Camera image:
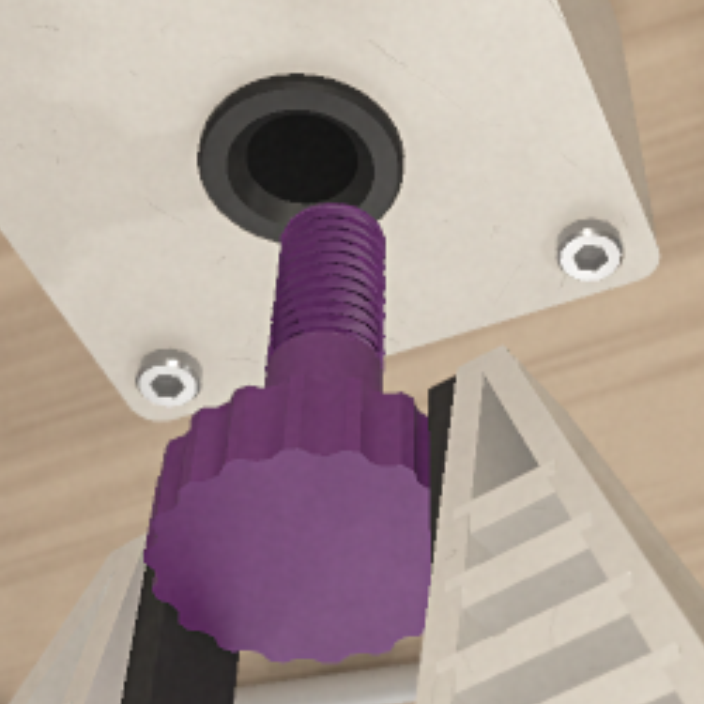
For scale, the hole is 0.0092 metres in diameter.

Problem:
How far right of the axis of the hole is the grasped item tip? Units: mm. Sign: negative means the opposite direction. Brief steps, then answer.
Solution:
Leading end at (333, 241), hole at (300, 170)
Gap along the axis ≈ 11.7 mm
Pushed straight in, it lands at (343, 149)
Its miss has a component of 39.9 px right
Scale that way ≈ 12.42 px/mm
Offset = 39.9 / 12.42 = 3.2 mm
So: 3.2
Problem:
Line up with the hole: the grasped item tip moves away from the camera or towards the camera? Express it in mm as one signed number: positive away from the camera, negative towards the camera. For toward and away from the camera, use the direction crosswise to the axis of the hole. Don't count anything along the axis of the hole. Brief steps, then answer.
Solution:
Leading end at (333, 241), hole at (300, 170)
Gap along the axis ≈ 11.7 mm
Pushed straight in, it lands at (343, 149)
Its miss has a component of 25.5 px towards the camera
Scale that way ≈ 9.88 px/mm
Offset = 25.5 / 9.88 = 2.6 mm
So: 2.6
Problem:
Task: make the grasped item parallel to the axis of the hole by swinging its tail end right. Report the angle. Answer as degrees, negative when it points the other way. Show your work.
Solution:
Leading end at (333, 241)
20 mm back along its center line: (320, 445)
If it were straight, that would be at (311, 444)
The difference has a component of 8.5 px right
At about 15.93 px/mm, that's 8.5 / 15.93 = 0.5 mm
Its tail end leans asin(0.5 / 20) = 1° that way, so its leading end points left
So: -1
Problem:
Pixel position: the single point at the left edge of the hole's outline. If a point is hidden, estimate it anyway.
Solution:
(244, 163)
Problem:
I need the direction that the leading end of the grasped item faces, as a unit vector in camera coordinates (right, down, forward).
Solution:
[-0.07, -0.56, 0.83]
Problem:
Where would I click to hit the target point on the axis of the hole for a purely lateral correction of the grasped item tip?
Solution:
(287, 263)
